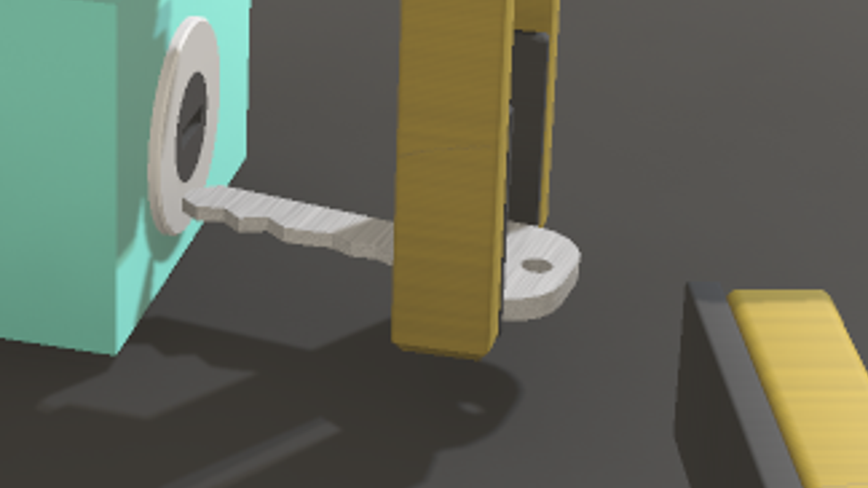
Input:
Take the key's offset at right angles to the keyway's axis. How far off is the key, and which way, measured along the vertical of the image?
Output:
10 mm toward the bottom

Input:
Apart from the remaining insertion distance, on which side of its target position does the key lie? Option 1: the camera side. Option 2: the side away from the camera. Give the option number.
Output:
1

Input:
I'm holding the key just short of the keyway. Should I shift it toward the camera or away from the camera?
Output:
I should shift it away from the camera.

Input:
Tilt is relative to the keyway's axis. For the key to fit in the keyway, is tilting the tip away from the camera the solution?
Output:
No

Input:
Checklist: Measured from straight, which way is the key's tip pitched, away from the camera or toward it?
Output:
The tip is pitched 7° away from the camera.

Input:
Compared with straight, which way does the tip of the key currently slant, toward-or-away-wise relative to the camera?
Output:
Away from the camera

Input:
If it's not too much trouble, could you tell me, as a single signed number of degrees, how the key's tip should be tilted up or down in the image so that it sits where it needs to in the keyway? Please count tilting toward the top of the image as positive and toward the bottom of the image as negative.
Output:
-4°

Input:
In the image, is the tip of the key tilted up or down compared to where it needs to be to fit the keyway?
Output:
up

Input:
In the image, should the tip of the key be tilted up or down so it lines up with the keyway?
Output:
down
